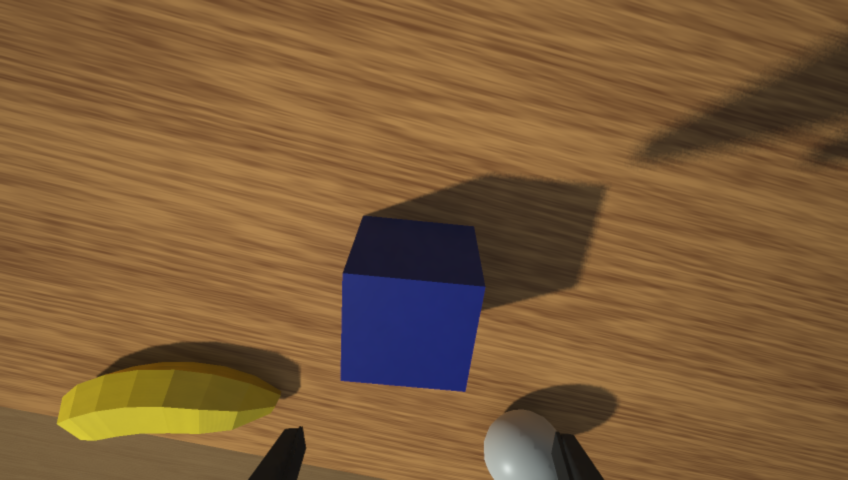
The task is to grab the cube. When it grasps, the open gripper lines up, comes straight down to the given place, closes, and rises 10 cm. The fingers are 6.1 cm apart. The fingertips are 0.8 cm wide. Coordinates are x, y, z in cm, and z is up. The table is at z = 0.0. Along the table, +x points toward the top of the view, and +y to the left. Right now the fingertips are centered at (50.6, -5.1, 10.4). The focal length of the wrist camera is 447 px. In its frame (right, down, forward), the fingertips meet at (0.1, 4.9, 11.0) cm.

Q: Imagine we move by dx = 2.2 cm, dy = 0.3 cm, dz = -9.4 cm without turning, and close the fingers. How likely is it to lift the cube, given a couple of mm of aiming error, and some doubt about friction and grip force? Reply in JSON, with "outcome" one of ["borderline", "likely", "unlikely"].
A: {"outcome": "unlikely"}

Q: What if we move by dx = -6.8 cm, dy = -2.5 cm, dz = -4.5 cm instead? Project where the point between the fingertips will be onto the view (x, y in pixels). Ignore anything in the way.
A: (490, 461)

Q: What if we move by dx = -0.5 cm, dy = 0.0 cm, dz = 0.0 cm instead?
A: (427, 453)

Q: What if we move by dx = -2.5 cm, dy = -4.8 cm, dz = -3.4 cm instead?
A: (573, 409)

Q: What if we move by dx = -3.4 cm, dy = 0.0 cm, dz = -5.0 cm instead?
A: (429, 390)

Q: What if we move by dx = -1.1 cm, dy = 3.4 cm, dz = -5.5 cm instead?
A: (336, 331)

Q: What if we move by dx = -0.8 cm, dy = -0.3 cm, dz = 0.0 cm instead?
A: (441, 461)

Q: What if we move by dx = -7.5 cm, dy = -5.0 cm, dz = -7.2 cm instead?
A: (537, 420)
